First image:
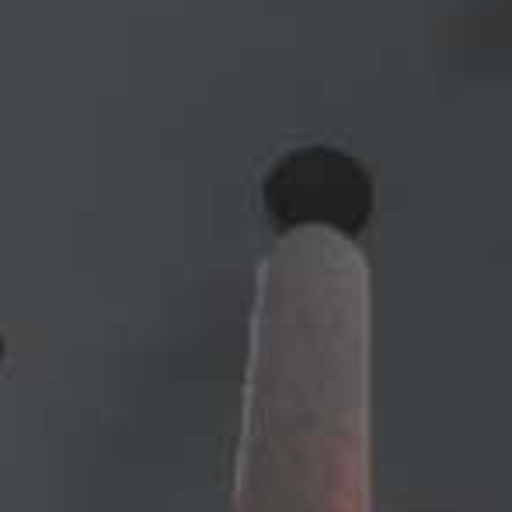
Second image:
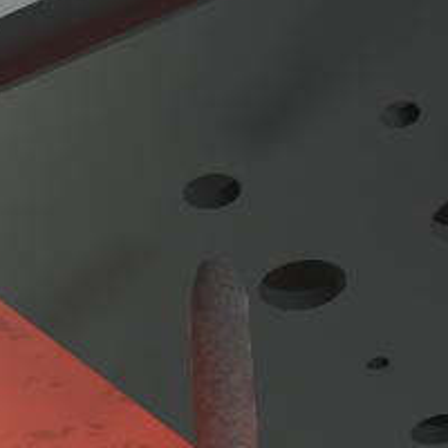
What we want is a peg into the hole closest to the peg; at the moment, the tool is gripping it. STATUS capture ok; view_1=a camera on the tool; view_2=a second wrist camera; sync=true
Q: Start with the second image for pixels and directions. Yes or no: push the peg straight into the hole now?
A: Yes. It's lined up and straight, so slide it straight in.
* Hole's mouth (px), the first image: (317, 198)
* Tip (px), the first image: (314, 257)
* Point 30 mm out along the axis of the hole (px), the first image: (303, 430)
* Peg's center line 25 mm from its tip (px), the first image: (304, 466)
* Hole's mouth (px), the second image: (212, 191)
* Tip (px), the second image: (216, 268)
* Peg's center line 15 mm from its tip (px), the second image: (224, 425)
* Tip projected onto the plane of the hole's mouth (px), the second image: (212, 191)
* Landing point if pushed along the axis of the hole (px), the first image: (318, 198)
